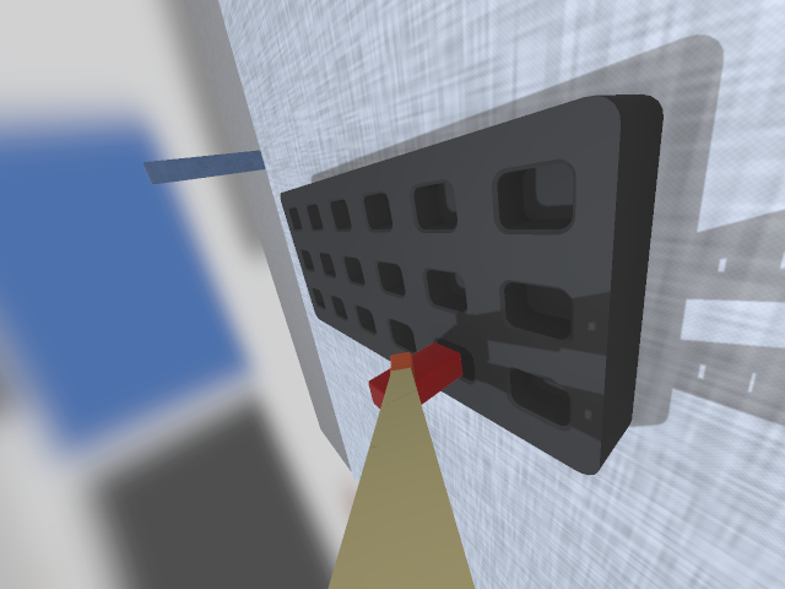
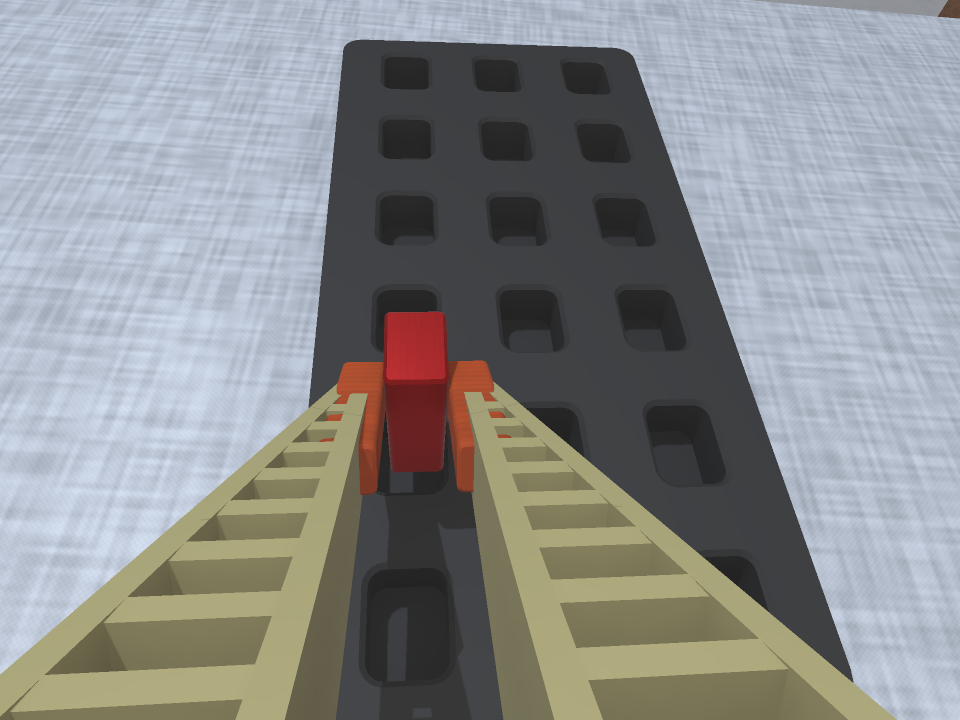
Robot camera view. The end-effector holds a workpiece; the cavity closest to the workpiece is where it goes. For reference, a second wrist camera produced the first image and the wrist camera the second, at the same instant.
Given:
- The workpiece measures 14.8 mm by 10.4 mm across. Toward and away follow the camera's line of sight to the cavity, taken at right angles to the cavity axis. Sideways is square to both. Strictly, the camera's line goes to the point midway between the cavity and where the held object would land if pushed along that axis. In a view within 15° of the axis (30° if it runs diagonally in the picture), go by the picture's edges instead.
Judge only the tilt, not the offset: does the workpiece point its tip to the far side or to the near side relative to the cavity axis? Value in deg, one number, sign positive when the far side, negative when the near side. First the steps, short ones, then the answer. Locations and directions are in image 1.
Tip at (448, 357)
30 mm back along its center line: (388, 397)
If it were straight, that would be at (388, 397)
The difference has a component of 0.1 px to the far side
At about 1.07 px/mm, that's 0.1 / 1.07 = 0.1 mm
Its rear end leans asin(0.1 / 30) = 0° that way
=> 0
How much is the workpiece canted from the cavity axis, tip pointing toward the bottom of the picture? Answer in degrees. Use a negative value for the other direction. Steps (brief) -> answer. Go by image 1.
Tip at (448, 357)
30 mm back along its center line: (388, 397)
If it were straight, that would be at (388, 397)
The difference has a component of 0.2 px toward the top of the picture
At about 3.0 px/mm, that's 0.2 / 3.0 = 0.1 mm
Its rear end leans asin(0.1 / 30) = 0° that way
=> 0
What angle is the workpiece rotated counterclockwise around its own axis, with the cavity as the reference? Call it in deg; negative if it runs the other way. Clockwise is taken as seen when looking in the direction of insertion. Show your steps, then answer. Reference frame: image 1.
Across its tip, its midline runs from (446, 347) to (449, 367)
Matched to the cavity, that would run from (446, 347) to (449, 367)
So it's rolled about 0°
=> 0
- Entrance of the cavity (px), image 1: (453, 360)
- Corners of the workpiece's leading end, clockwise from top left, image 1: (434, 342), (460, 353), (462, 374), (437, 361)
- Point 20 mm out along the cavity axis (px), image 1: (416, 385)
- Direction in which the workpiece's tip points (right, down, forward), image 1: [0.79, -0.35, 0.51]
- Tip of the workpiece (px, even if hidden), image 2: (416, 440)
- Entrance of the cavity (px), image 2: (407, 447)
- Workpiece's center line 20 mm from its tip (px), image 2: (416, 387)
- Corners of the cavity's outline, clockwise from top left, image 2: (372, 408), (441, 407), (444, 489), (370, 491)
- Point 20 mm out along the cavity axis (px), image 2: (405, 396)
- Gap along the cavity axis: 1.9 mm
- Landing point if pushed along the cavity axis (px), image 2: (416, 444)
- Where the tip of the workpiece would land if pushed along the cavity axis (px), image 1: (451, 355)
